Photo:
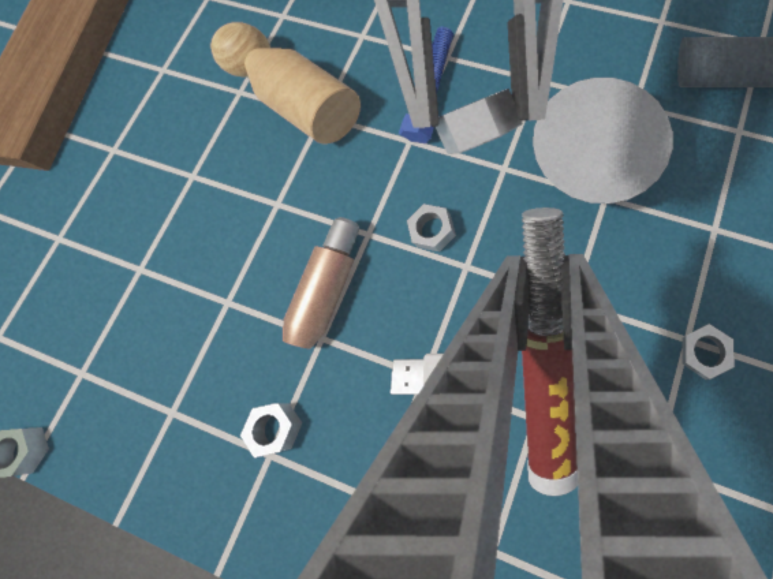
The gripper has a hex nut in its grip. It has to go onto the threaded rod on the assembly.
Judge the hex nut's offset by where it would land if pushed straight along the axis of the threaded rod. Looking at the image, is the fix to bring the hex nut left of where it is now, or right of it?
The fix is to bring it right.

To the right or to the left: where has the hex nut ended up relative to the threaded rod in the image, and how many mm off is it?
To the left, 12.1 mm

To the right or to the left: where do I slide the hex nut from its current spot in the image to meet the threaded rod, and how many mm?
To the right, 12.1 mm

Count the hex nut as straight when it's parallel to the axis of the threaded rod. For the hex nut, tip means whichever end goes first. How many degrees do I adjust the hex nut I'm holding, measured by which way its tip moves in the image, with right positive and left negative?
-19°

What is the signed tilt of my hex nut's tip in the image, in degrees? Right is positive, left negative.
19°

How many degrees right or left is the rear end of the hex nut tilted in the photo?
19° left.
